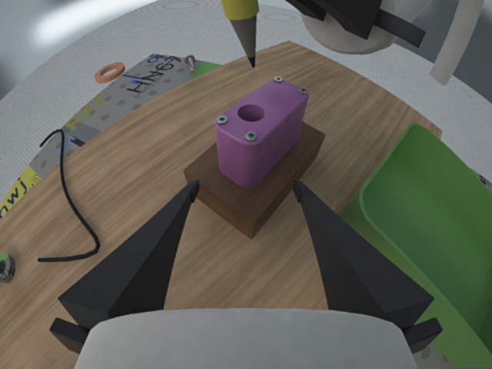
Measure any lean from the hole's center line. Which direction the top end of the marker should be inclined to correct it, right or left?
It should be inclined to the right.
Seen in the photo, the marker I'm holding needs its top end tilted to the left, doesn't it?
No
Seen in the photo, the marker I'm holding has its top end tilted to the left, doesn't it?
Yes
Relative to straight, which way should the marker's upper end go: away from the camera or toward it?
Its upper end should go away from the camera.
